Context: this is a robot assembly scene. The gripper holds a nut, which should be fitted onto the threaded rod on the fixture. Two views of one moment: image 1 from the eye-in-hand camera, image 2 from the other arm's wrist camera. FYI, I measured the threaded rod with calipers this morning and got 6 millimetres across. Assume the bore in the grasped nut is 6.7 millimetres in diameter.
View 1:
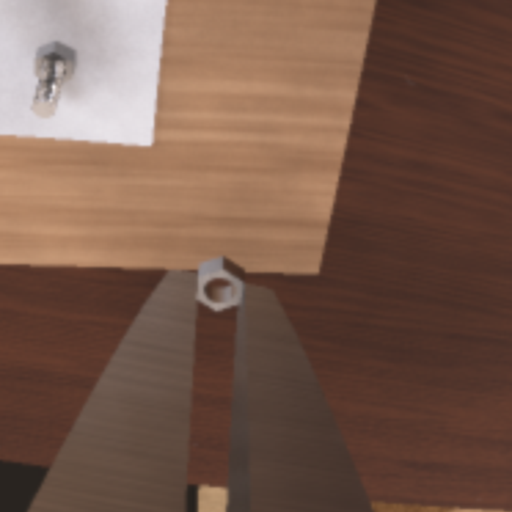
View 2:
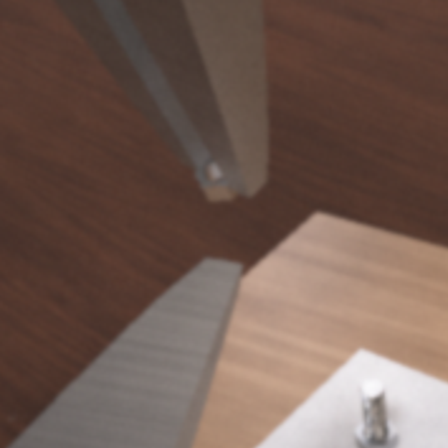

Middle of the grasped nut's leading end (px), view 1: (220, 275)
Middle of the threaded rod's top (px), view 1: (43, 110)
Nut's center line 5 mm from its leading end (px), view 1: (219, 290)
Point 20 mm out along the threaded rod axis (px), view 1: (29, 171)
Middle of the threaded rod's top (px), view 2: (372, 387)
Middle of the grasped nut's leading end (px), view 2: (224, 186)
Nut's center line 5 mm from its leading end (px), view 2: (217, 171)
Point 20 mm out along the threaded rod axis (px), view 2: (367, 323)
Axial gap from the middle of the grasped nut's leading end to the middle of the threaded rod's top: 40.7 mm
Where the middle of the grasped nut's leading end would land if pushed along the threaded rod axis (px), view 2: (247, 320)
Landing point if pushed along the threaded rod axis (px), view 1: (224, 141)
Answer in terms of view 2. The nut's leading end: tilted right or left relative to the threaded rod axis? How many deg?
Right, 8.9°
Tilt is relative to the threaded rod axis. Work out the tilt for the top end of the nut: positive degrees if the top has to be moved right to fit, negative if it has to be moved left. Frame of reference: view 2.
+8.9°
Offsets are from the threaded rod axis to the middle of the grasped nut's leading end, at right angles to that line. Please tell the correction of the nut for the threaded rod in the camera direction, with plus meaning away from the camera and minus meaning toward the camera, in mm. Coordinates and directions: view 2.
-33.5 mm
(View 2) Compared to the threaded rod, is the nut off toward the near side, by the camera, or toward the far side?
Toward the far side, 33.5 mm.
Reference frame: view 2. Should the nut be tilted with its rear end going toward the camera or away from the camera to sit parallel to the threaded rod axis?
Away
